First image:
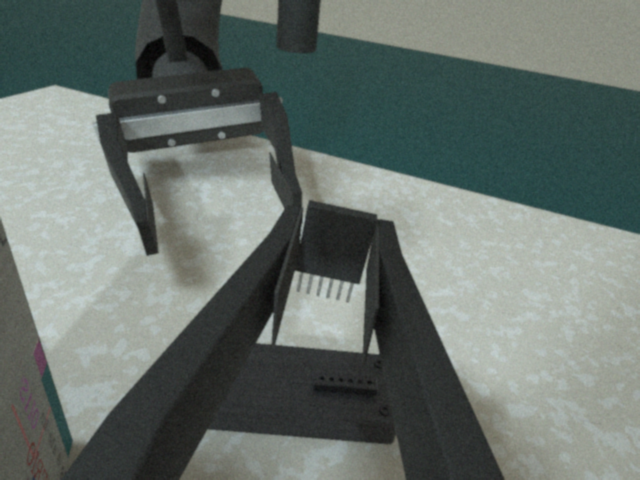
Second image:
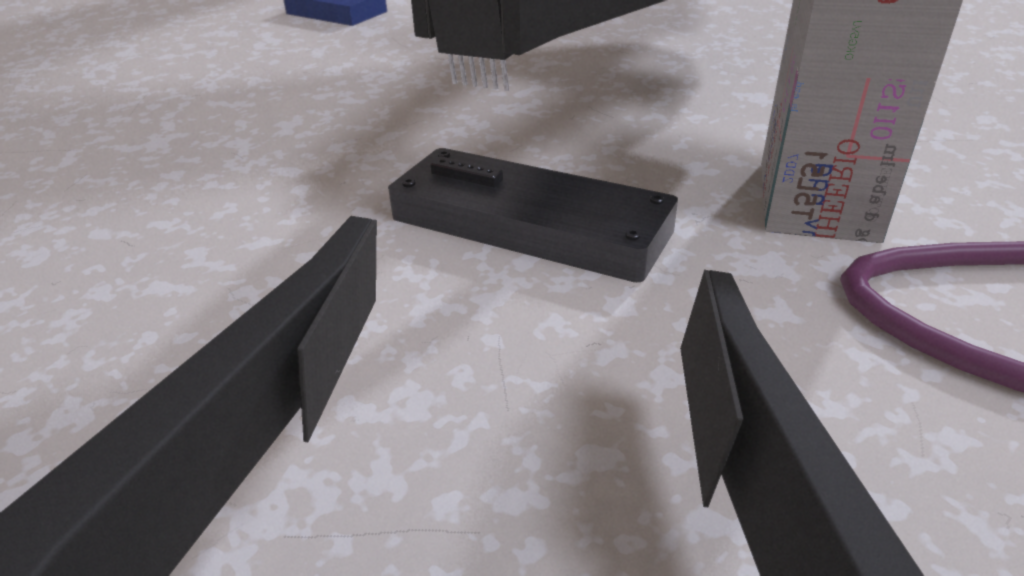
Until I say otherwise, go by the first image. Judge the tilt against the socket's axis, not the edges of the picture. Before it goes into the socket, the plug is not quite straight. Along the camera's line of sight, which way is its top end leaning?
Away from the camera
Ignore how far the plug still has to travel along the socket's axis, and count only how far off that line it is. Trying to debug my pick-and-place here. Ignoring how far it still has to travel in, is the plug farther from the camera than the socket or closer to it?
Farther
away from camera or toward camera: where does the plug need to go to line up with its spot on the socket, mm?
toward camera, 7.4 mm
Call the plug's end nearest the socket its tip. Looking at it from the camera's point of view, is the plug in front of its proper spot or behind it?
behind
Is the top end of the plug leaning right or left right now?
Right
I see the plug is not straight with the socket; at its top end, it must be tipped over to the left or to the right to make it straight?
It must be tipped to the left.
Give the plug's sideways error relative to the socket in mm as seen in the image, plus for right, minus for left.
-13.4 mm
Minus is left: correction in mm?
13.4 mm
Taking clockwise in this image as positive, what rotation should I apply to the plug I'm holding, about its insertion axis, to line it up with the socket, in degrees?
-5.3°
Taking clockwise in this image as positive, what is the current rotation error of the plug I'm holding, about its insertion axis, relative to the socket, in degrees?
+5.3°
